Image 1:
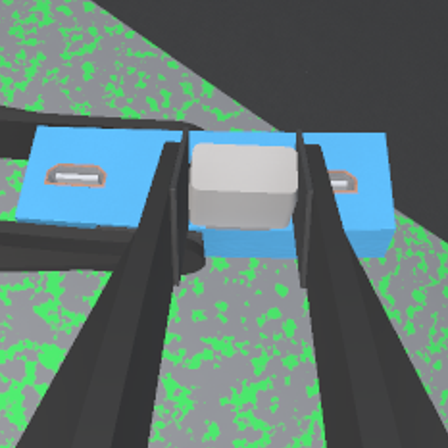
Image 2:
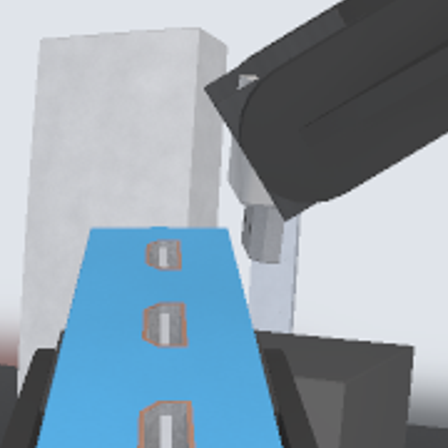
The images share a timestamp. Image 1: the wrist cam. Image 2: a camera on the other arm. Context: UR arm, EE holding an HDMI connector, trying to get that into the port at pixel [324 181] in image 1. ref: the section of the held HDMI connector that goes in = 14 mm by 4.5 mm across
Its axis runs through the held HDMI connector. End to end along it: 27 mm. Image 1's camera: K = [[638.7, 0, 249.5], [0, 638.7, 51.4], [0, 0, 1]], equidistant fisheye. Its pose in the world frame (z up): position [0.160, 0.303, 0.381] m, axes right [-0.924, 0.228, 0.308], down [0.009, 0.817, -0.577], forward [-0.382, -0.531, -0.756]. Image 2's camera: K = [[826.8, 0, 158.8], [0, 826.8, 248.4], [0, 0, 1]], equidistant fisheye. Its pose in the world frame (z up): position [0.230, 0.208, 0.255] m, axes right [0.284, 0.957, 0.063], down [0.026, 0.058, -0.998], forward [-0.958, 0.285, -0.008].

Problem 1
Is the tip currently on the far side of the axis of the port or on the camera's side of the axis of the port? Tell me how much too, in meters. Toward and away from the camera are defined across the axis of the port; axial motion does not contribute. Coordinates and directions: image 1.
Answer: camera's side, 0.016 m
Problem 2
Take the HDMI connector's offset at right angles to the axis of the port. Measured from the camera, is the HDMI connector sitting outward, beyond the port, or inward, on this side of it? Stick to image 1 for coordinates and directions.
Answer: Inward
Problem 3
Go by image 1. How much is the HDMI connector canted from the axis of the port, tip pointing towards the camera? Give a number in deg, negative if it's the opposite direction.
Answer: -5
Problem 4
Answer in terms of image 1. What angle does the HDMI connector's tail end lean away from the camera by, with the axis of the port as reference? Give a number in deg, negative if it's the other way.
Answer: -5
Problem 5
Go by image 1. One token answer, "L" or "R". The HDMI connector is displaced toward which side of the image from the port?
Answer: L
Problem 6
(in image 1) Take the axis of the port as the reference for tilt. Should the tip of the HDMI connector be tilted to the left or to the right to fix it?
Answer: The tip should be tilted to the right.
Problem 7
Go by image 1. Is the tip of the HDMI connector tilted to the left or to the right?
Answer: The tip is tilted to the left.
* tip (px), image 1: (237, 221)
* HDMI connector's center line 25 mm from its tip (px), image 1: (244, 172)
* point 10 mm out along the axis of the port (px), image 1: (328, 159)
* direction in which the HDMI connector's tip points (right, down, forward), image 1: [-0.06, 0.59, 0.80]
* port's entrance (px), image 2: (163, 254)
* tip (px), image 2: (258, 251)
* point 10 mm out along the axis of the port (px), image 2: (163, 201)
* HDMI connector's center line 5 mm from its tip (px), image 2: (261, 220)
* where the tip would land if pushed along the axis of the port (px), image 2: (256, 296)
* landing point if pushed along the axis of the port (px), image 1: (238, 235)
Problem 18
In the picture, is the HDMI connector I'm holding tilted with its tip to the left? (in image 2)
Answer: Yes
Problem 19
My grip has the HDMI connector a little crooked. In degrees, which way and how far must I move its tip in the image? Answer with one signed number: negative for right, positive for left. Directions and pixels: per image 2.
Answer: -5°
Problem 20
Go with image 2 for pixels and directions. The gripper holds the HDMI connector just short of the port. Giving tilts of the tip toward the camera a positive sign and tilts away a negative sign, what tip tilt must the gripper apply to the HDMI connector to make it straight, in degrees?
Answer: -5°
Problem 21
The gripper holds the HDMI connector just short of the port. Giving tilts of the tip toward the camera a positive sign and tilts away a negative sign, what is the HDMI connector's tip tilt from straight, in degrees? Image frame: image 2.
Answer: +5°
